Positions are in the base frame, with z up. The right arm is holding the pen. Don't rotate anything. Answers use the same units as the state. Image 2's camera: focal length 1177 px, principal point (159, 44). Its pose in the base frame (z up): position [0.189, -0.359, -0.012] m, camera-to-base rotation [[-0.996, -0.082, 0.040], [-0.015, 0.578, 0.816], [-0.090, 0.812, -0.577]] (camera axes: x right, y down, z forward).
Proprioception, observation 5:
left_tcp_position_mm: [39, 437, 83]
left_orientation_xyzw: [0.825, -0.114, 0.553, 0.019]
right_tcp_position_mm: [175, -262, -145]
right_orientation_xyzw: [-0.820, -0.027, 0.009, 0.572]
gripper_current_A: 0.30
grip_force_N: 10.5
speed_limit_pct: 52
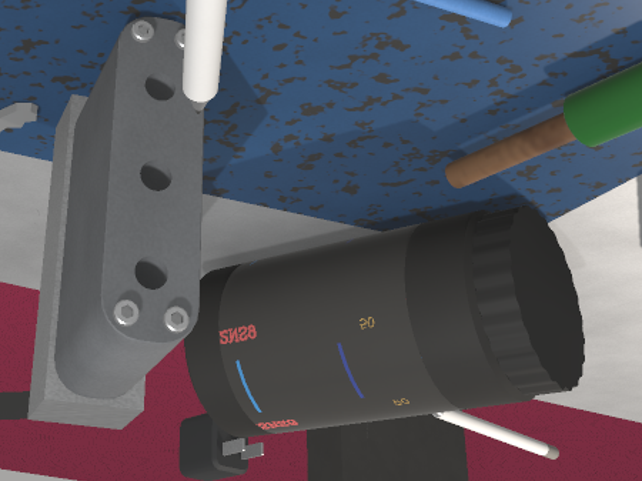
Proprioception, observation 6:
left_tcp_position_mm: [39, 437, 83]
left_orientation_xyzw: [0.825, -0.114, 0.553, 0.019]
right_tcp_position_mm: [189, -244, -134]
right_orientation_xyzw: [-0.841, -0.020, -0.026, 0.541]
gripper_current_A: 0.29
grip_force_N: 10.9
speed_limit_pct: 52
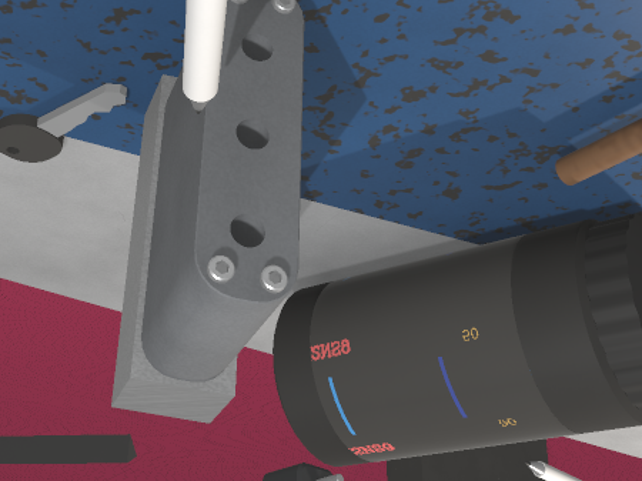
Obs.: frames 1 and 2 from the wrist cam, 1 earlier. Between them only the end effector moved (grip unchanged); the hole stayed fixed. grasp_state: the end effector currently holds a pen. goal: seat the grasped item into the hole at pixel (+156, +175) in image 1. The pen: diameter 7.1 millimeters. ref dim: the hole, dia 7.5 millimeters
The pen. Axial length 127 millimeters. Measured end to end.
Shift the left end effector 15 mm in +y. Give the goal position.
[39, 452, 83]
